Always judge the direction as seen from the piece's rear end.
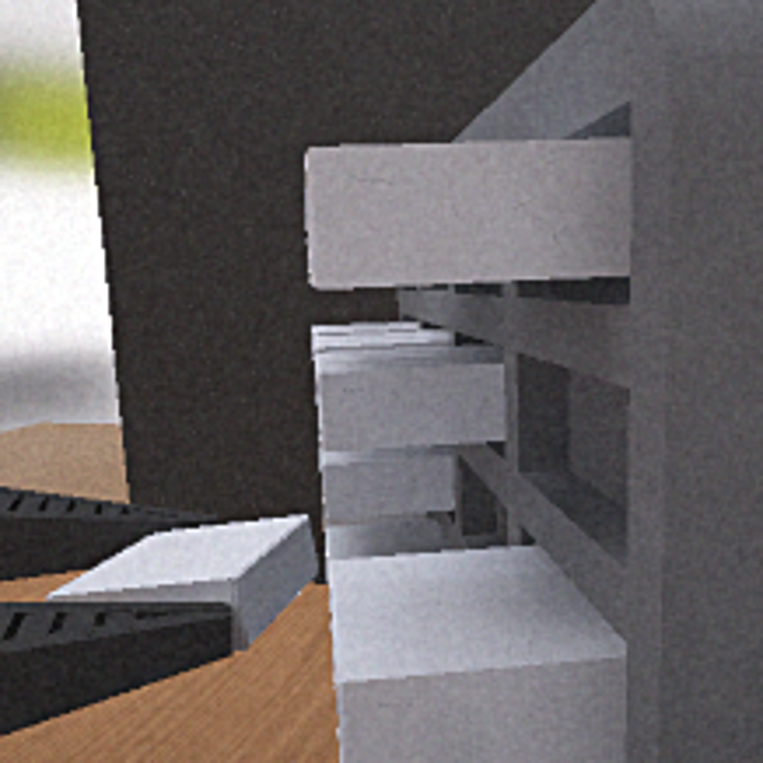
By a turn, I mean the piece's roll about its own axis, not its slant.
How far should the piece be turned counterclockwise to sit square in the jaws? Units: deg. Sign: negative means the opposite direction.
-5
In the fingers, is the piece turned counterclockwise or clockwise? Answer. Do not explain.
Counterclockwise
